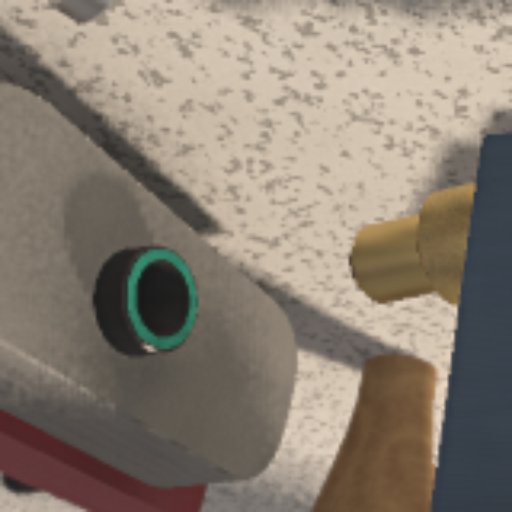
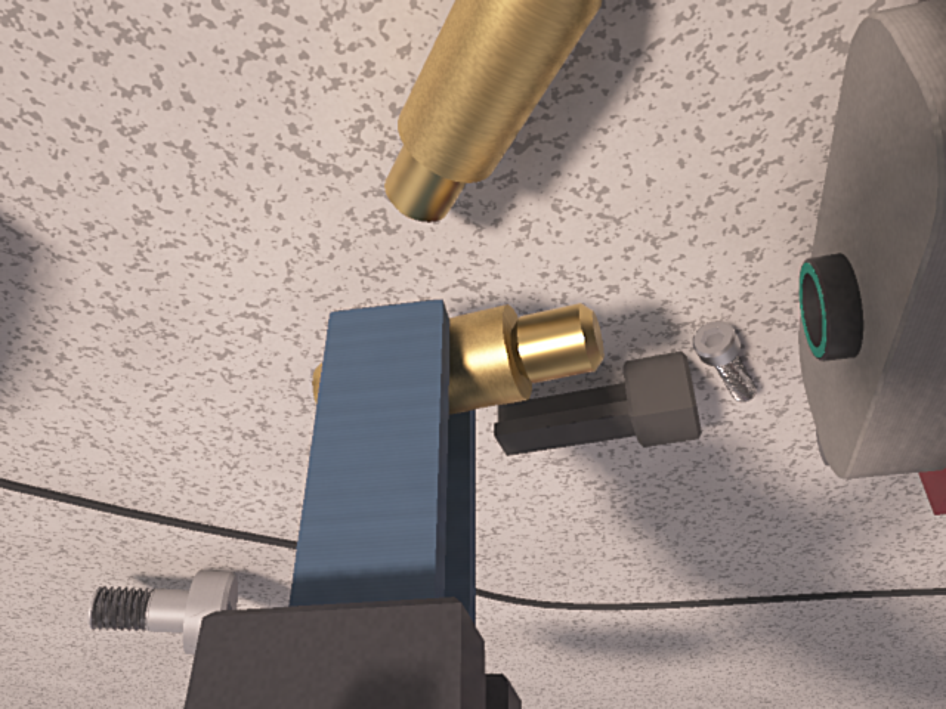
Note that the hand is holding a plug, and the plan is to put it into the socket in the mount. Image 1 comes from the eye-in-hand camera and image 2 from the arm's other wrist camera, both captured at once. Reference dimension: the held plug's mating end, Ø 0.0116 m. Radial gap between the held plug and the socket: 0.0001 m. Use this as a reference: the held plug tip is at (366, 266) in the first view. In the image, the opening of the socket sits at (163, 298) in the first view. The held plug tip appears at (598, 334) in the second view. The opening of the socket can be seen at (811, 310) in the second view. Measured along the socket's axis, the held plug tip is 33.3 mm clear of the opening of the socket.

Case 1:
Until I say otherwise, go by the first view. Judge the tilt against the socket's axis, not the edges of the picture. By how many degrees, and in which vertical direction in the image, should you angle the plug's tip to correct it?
4° up
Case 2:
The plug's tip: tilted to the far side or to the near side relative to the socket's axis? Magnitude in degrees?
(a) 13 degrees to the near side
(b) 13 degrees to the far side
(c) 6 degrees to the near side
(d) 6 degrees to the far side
d
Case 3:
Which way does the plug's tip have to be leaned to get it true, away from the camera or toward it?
Toward
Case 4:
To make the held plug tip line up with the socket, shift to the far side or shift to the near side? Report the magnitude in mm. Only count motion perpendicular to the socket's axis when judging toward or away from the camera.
0.6 mm to the near side
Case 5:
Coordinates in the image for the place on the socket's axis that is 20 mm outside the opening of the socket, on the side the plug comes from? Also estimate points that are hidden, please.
(282, 282)
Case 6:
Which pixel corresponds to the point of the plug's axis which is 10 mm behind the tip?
(426, 253)
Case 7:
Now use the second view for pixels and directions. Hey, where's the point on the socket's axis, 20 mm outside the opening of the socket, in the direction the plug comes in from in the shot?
(681, 328)
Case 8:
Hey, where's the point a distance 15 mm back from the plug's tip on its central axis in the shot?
(512, 353)
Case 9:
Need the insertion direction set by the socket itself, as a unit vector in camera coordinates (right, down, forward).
[0.97, -0.13, -0.19]
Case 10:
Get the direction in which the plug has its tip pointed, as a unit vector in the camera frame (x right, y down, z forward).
[0.94, -0.20, -0.29]
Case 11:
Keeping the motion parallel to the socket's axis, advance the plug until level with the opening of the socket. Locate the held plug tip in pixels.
(810, 305)
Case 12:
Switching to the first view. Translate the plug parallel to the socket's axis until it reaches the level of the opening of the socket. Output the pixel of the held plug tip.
(165, 293)
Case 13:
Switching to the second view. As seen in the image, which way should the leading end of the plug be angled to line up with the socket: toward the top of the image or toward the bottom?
bottom
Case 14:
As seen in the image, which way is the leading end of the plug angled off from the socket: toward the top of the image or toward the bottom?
top
